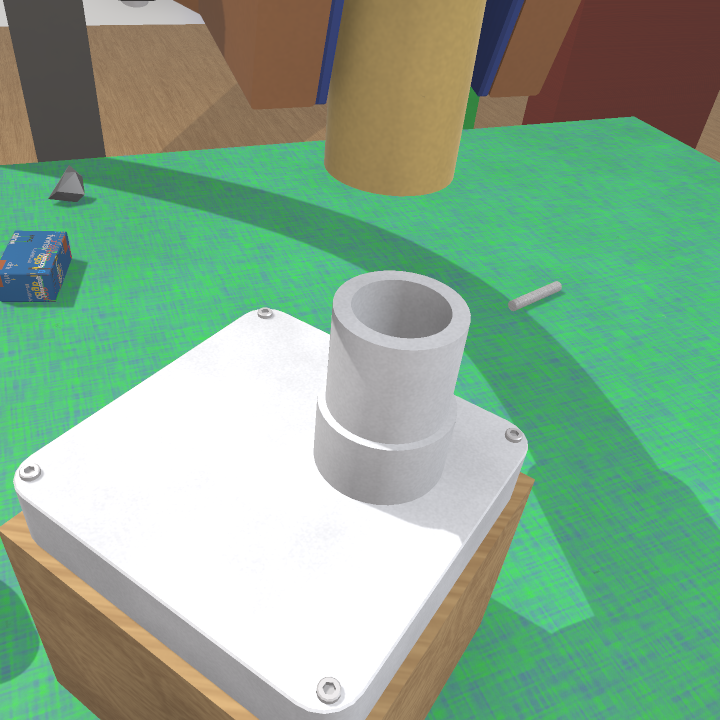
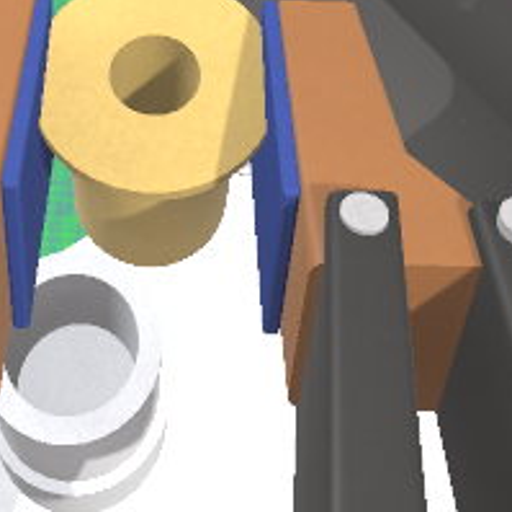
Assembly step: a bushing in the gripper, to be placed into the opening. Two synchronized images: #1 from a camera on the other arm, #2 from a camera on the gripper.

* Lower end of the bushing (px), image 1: (388, 166)
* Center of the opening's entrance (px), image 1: (401, 307)
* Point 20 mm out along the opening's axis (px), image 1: (414, 225)
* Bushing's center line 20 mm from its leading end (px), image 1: (404, 40)
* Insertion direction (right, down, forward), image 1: [-0.09, 0.77, 0.63]
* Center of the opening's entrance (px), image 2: (71, 342)
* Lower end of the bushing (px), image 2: (151, 190)
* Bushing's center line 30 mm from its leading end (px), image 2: (154, 84)
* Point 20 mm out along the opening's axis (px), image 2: (65, 300)
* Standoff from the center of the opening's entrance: 37.6 mm
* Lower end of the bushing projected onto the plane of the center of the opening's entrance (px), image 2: (147, 284)
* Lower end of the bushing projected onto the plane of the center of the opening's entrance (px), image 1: (367, 342)
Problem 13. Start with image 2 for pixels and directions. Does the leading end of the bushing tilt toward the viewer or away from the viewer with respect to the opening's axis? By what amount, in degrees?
0°
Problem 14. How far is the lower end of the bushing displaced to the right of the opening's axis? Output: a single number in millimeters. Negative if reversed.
13.3
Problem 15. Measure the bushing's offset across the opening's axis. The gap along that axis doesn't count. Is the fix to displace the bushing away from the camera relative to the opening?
No
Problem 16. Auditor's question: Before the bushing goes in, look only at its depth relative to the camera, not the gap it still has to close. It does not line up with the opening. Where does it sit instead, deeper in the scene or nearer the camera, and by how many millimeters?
Deeper in the scene, 8.3 mm
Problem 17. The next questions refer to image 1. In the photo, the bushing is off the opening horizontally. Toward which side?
The left side
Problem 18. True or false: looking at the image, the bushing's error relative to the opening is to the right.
False
